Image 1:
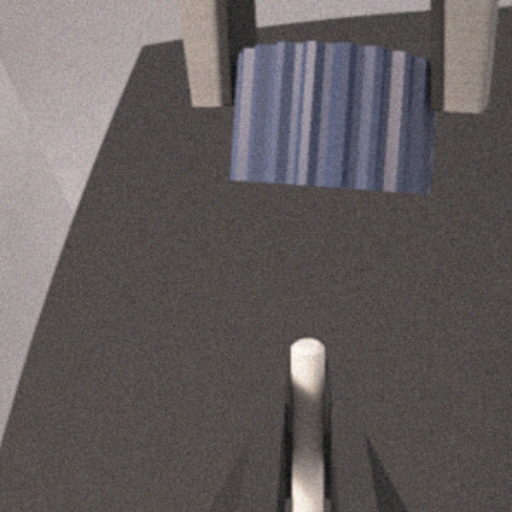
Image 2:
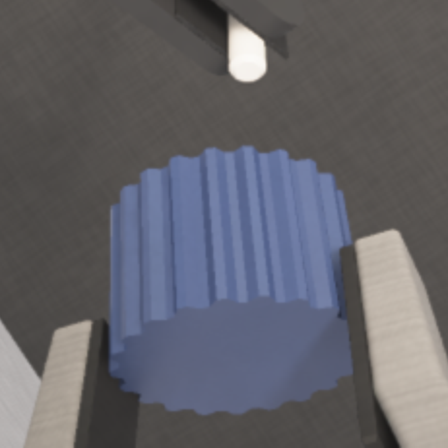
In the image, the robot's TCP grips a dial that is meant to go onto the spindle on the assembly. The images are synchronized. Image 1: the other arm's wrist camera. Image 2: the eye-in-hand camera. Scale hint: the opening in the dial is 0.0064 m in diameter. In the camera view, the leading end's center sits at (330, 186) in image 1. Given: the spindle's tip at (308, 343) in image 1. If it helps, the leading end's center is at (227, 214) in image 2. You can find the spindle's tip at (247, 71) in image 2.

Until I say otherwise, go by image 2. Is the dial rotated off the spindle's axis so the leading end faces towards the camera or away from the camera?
towards

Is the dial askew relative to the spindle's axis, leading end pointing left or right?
left

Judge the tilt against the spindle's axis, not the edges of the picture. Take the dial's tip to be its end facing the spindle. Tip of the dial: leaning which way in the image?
Left

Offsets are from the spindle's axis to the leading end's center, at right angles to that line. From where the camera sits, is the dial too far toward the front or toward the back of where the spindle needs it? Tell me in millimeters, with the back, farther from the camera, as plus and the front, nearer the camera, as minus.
+1.1 mm

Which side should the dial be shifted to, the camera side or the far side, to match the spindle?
The camera side, 1.1 mm.

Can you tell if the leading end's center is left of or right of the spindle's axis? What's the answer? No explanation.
left

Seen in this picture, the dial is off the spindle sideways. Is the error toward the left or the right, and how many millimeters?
Toward the left, 4.1 mm

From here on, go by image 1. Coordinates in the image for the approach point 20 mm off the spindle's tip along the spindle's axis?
(308, 238)

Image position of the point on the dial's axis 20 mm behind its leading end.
(338, 70)

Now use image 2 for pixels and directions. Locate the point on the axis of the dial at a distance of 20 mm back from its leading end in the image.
(239, 348)

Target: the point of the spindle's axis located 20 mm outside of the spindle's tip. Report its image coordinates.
(252, 158)

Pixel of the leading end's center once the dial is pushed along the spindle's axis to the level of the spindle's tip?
(224, 77)

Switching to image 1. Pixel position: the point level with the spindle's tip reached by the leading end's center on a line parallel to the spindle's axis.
(328, 347)
